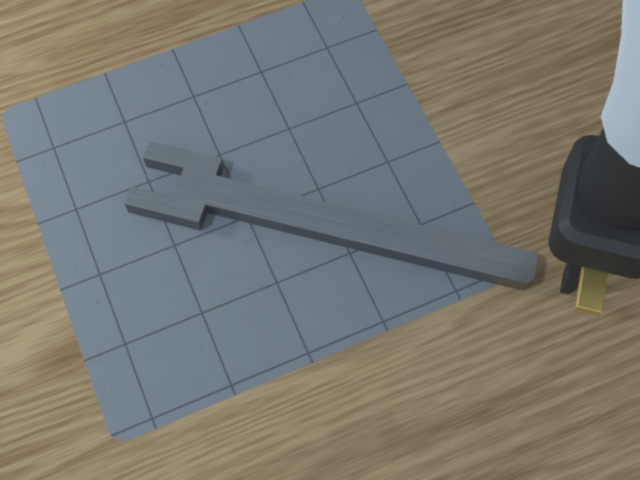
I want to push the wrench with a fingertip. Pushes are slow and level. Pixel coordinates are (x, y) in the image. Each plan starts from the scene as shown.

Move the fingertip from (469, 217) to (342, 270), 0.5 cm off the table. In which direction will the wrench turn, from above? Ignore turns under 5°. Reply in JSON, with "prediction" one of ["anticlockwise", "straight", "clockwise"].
{"prediction": "clockwise"}

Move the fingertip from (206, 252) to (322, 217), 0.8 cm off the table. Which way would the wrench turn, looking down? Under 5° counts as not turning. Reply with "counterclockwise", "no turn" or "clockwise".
no turn

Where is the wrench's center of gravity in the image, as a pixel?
(312, 218)

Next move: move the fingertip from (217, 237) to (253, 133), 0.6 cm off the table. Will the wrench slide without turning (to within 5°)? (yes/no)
no

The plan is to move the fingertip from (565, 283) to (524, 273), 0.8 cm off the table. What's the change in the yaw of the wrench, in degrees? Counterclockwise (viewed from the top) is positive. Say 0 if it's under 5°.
0

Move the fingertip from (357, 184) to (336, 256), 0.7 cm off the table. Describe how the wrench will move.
It slides, and turns clockwise by about 20° (seen from above).

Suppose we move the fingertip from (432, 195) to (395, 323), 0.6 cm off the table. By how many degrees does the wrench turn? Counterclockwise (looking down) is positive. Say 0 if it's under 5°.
-29

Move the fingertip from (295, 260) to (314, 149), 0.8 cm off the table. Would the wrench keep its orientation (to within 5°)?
No.

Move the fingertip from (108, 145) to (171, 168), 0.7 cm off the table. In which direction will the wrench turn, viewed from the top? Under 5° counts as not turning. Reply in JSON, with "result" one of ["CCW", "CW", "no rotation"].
{"result": "no rotation"}

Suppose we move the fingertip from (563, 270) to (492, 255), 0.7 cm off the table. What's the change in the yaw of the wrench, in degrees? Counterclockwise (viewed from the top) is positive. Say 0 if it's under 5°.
0

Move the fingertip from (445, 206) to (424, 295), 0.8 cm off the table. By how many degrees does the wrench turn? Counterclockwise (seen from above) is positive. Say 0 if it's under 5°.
-20
